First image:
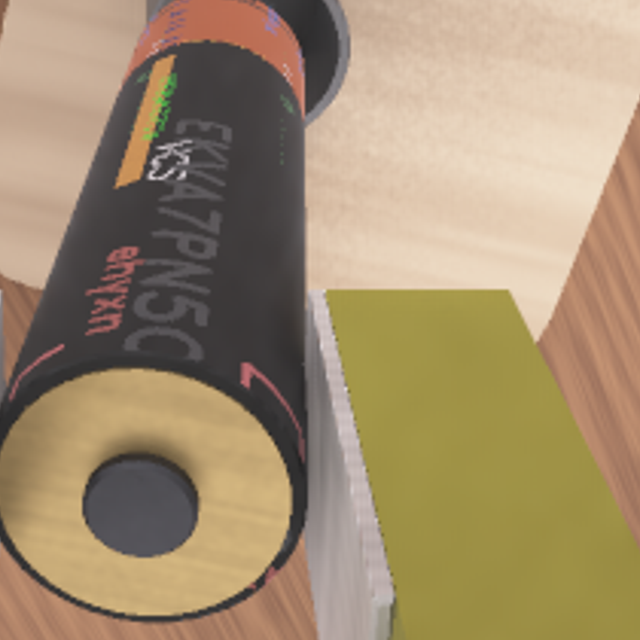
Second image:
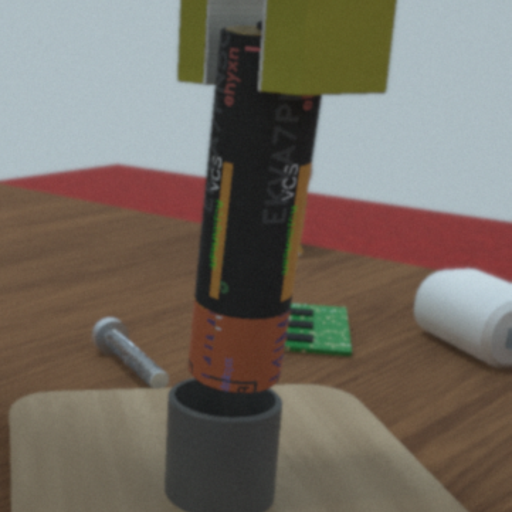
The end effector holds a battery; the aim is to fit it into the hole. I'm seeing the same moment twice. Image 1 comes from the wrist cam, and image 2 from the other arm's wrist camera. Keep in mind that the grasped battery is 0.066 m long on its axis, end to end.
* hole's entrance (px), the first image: (248, 52)
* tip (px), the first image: (218, 71)
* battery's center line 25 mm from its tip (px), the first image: (199, 175)
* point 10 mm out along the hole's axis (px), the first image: (254, 86)
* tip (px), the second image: (233, 371)
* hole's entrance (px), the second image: (224, 396)
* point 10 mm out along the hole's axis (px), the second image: (227, 351)
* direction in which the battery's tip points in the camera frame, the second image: [-0.02, 0.91, 0.42]
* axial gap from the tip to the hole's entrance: 6.9 mm
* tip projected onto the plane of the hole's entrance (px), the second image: (231, 403)
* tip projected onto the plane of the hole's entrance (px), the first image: (215, 48)

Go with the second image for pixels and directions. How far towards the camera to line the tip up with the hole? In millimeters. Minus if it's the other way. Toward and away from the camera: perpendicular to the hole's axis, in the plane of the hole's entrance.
-3.4

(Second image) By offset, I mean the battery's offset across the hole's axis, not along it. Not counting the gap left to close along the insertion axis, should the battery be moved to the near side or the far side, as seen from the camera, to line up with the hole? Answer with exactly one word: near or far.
far

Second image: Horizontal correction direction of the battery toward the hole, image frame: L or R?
L

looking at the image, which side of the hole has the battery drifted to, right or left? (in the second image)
right

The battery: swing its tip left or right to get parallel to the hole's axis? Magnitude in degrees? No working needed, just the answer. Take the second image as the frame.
3° right

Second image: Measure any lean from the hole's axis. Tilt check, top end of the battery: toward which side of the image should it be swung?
Left

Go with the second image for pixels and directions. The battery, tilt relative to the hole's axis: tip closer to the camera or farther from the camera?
farther

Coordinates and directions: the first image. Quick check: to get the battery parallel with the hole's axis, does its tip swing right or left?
left

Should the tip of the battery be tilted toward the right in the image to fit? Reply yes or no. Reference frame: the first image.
no
